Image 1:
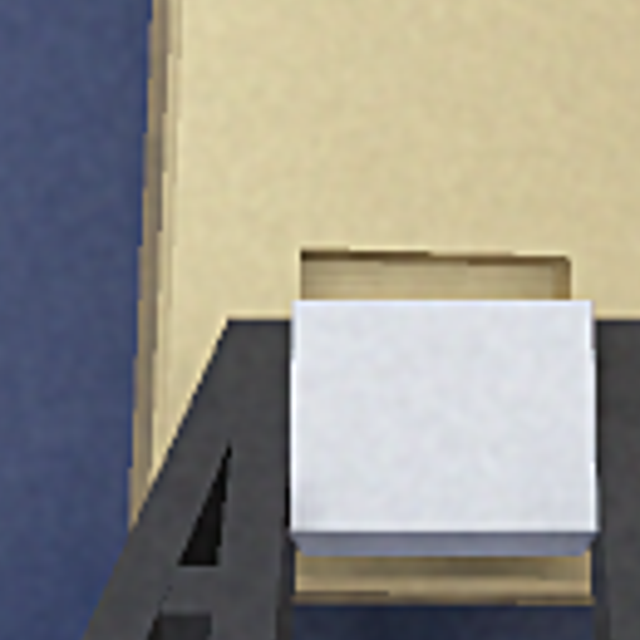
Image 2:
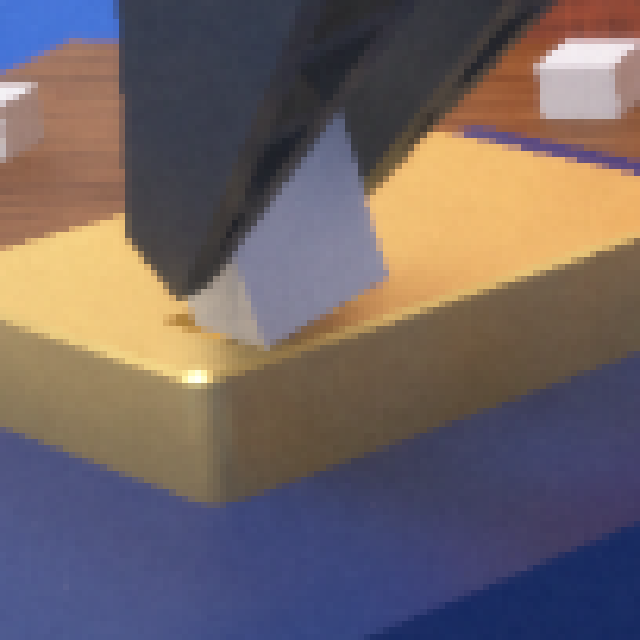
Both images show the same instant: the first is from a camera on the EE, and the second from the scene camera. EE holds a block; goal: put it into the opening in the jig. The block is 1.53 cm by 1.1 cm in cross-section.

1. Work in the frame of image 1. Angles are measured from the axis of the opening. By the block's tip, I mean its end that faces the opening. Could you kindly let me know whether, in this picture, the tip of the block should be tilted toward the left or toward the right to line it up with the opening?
The tip should be tilted toward the left.
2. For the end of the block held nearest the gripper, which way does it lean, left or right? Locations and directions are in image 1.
left
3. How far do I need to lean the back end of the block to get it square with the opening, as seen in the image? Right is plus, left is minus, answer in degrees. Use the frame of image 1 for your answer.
11°
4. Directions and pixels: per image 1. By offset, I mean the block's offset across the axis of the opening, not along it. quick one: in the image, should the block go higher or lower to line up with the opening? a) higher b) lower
a
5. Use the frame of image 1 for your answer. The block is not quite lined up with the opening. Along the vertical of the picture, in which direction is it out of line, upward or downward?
Downward
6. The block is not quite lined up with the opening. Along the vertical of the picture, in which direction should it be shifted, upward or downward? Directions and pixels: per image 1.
Upward
